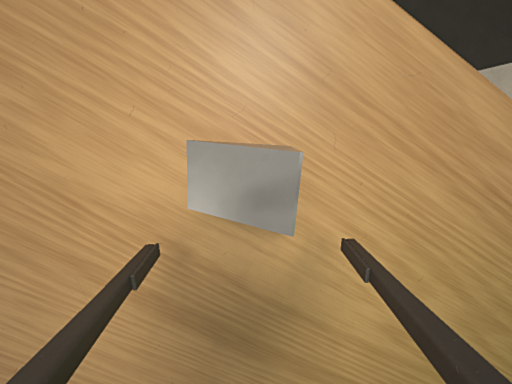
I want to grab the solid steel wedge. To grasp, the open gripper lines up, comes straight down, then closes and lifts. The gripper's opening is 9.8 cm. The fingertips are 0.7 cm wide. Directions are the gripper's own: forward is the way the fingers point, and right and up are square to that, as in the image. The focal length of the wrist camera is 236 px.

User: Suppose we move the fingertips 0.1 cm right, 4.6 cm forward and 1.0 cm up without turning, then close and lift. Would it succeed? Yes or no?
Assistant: No

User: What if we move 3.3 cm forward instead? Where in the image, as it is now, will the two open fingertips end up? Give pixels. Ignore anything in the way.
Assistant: (177, 224) and (322, 220)

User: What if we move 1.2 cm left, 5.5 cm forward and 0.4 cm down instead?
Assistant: (171, 218) and (298, 214)
